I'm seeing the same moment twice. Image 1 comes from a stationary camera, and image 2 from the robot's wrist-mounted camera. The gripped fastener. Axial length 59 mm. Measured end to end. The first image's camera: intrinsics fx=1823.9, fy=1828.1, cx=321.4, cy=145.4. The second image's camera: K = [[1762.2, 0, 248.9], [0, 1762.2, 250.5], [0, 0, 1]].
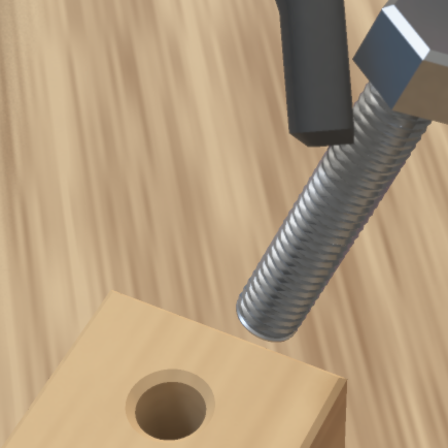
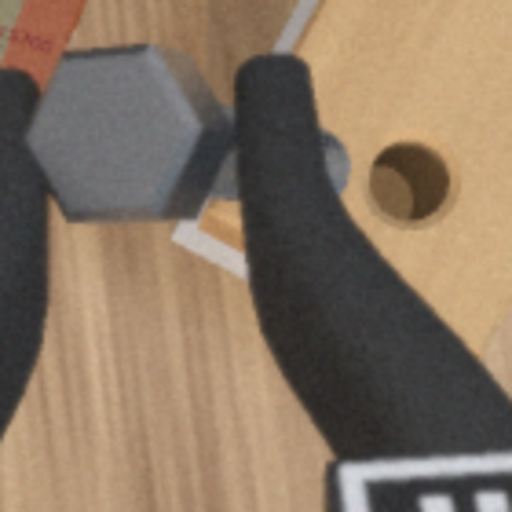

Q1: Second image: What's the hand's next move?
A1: Tilt the gripped fastener's back end 23.5 deg right and 2.4 deg up in the image, pivoting on its tip. Move the gripped fastener 15 mm right and 1 mm up in the image. Then guide it straight in.
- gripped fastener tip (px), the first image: (265, 317)
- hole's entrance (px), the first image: (170, 405)
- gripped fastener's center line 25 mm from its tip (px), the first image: (336, 203)
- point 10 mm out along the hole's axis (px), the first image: (167, 365)
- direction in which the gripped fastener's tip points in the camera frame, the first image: [-0.41, 0.68, 0.61]
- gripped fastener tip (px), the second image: (313, 167)
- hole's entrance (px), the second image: (410, 179)
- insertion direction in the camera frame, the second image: [-0.05, 0.05, 1.00]
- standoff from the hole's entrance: 20 mm
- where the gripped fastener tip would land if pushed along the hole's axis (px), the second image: (299, 183)
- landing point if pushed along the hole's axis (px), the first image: (267, 398)
